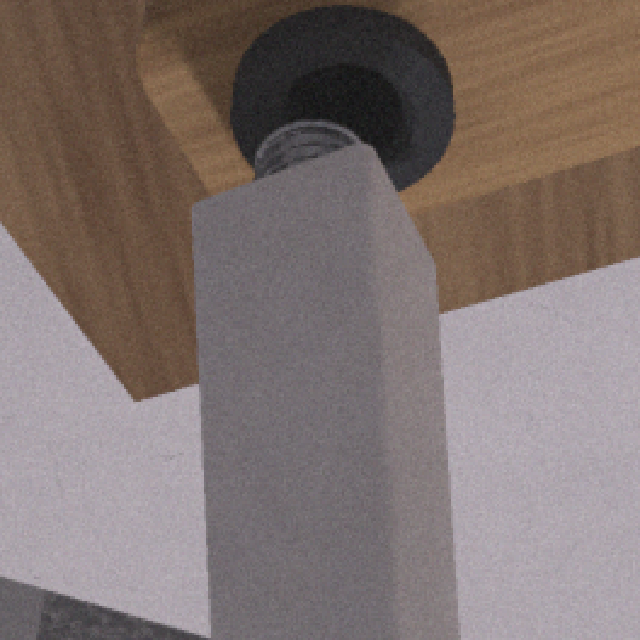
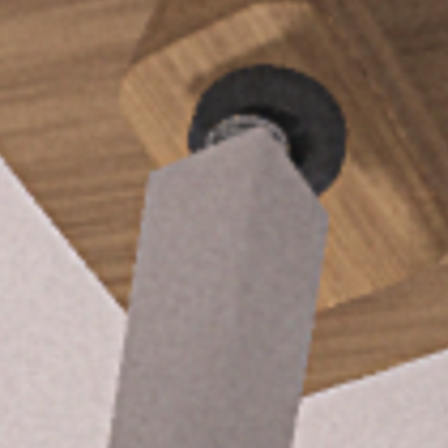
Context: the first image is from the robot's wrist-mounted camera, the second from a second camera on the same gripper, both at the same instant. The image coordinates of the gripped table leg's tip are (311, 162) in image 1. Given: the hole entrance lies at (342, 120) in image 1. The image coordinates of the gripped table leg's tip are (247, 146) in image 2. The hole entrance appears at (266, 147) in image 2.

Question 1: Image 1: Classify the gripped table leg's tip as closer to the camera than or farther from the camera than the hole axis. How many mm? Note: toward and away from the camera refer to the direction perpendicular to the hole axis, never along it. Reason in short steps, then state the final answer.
Image 1: tip at (311, 162), hole at (342, 120)
Image 2: tip at (247, 146), hole at (266, 147)
Let g be the gap along the axis, d the offset away from image 1's camera, and s the offset to the right in image 1
s ≈ -4.1 mm
In image 1 it looks 5.6 mm out along the axis: 0.64 g + 0.77 d + 0.01 s = 5.6
In image 2 it looks -3.5 mm across the axis (right is positive): -0.97 d + 0.25 s = -3.5
Solving: g = 5.7 mm, d = 2.6 mm
Final answer: Farther, 2.6 mm
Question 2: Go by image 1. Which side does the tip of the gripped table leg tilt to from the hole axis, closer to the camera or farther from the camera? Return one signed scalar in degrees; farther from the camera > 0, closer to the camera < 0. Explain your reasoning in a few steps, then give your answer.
Tip at (311, 162)
50 mm back along its center line: (329, 471)
If it were straight, that would be at (299, 476)
The difference has a component of 5.3 px closer to the camera
At about 6.07 px/mm, that's 5.3 / 6.07 = 0.9 mm
Its rear end leans asin(0.9 / 50) = 1° that way, so its tip points farther from the camera
Final answer: 1
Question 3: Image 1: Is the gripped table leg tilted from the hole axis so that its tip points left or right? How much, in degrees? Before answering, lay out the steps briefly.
Tip at (311, 162)
50 mm back along its center line: (329, 471)
If it were straight, that would be at (299, 476)
The difference has a component of 29.0 px right
At about 9.48 px/mm, that's 29.0 / 9.48 = 3.1 mm
Its rear end leans asin(3.1 / 50) = 4° that way, so its tip points left
Final answer: Left, 4 deg
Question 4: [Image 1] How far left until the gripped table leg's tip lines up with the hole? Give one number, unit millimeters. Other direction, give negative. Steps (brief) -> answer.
Tip at (311, 162), hole at (342, 120)
Gap along the axis ≈ 5.8 mm
Pushed straight in, it lands at (312, 134)
Its miss has a component of 29.9 px left
Scale that way ≈ 7.26 px/mm
Offset = 29.9 / 7.26 = 4.1 mm
Final answer: -4.1
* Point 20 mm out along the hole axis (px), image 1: (341, 222)
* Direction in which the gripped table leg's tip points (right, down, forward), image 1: [-0.06, -0.54, 0.84]
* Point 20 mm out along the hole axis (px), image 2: (255, 209)
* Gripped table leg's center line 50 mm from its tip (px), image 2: (216, 346)
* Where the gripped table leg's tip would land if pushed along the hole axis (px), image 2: (250, 130)
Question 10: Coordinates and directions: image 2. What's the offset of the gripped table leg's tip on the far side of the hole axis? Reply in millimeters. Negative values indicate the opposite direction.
-3.3
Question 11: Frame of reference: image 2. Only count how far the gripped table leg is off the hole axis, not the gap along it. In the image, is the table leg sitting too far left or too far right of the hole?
Left
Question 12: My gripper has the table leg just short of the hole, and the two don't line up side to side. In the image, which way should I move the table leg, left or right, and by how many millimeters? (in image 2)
Right, 3.6 mm
